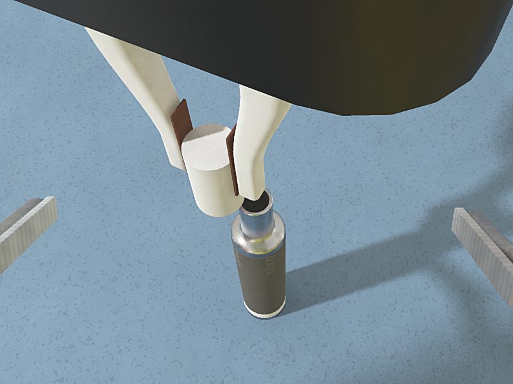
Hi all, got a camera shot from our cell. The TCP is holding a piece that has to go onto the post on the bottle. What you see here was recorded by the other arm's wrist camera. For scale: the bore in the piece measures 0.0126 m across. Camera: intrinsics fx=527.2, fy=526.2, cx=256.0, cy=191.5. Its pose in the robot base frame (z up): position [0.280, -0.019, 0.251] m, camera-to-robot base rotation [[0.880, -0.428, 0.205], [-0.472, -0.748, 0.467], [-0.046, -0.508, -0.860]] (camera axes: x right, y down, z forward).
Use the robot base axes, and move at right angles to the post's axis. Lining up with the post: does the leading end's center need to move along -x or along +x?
+x

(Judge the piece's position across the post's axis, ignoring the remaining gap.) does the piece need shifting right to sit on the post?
yes

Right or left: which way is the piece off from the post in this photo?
It's off to the left.

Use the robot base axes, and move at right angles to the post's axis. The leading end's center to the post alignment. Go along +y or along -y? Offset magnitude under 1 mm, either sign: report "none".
-y

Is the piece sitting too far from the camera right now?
Yes

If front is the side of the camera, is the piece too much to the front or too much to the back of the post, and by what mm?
Too much to the back, 4 mm.

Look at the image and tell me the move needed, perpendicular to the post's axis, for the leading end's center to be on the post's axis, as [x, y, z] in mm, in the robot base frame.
[9.3, -7.2, 0.0]

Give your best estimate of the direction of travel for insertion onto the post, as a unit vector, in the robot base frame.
[0.00, 0.00, -1.00]

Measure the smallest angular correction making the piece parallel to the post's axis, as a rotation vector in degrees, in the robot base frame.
[0, 0, 0]

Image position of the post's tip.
[255, 200]

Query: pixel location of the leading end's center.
[220, 195]

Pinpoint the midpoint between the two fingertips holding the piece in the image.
[217, 177]

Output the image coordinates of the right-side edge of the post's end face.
[272, 197]

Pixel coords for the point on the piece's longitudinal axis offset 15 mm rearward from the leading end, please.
[215, 171]

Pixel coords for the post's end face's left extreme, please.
[237, 202]

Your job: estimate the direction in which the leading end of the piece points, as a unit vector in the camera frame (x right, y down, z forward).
[0.04, 0.51, 0.86]

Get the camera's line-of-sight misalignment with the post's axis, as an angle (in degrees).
30°

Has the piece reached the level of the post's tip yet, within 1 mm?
Yes

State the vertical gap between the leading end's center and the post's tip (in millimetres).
0 mm

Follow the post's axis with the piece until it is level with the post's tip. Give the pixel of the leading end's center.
[220, 195]

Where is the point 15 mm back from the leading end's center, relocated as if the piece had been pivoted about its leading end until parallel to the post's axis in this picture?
[215, 171]
